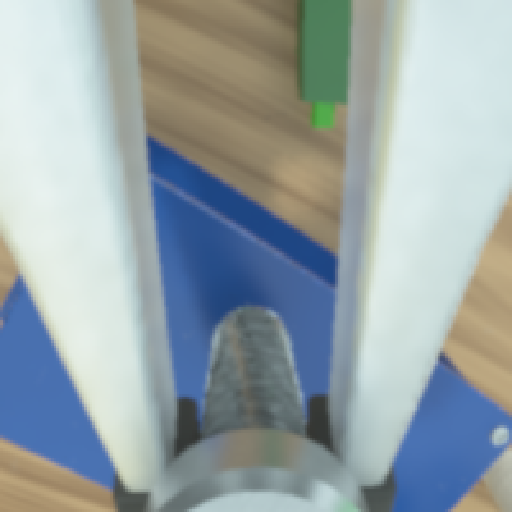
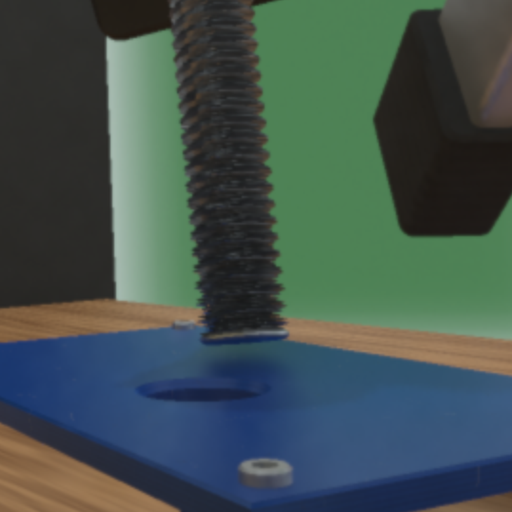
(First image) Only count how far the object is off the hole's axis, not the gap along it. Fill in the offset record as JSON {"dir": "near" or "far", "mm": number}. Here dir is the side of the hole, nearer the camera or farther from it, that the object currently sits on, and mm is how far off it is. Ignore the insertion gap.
{"dir": "near", "mm": 32.1}
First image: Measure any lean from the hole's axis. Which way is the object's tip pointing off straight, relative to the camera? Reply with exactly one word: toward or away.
away
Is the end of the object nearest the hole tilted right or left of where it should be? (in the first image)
right
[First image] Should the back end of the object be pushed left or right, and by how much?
Right, 4.3°
